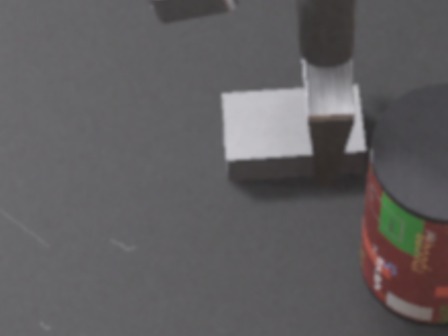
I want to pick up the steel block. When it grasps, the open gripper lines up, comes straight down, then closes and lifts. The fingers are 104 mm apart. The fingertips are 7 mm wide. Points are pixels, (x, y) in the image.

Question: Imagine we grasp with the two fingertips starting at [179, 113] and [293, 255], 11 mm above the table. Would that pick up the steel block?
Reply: No
